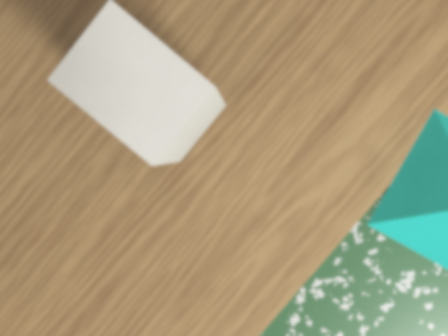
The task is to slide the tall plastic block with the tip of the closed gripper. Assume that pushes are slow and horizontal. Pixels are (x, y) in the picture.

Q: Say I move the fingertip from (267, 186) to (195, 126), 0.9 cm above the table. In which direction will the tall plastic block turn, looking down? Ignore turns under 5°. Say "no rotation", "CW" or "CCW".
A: no rotation
